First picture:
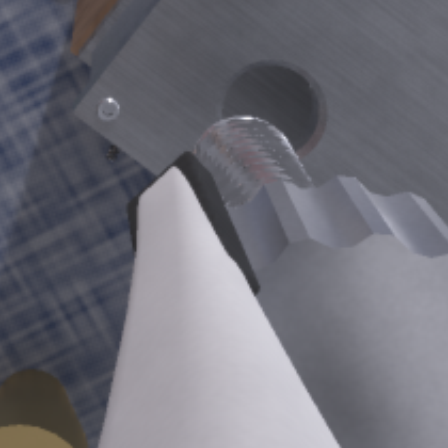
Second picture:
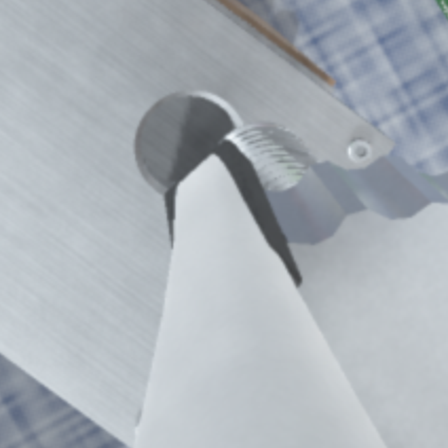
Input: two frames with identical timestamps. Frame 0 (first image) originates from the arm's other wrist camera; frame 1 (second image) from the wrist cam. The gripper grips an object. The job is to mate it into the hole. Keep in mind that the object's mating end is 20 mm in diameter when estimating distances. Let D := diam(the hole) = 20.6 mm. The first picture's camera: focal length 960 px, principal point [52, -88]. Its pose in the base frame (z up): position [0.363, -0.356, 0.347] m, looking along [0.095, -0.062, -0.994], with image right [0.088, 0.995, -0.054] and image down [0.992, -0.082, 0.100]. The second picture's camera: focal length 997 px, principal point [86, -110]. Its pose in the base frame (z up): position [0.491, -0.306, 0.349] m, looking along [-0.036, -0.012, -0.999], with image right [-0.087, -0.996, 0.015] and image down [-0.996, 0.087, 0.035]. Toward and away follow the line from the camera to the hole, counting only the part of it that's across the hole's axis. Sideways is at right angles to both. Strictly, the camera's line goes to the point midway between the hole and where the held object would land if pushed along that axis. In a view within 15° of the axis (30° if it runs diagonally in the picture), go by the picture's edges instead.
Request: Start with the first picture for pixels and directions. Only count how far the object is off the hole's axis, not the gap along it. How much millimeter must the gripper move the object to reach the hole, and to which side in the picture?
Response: 9.7 mm to the right
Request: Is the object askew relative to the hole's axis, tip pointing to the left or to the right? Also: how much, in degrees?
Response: 0 degrees
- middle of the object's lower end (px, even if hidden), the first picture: [242, 164]
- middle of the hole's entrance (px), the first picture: [271, 114]
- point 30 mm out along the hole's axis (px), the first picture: [300, 165]
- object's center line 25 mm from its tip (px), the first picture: [264, 220]
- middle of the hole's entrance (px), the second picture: [190, 146]
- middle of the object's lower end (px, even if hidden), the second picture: [260, 173]
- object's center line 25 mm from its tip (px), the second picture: [290, 224]
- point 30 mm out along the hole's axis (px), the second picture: [211, 196]
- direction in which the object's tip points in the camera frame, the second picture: [-0.02, -0.03, 1.00]
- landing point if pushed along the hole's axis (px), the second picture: [237, 135]
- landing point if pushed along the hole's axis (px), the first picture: [225, 123]
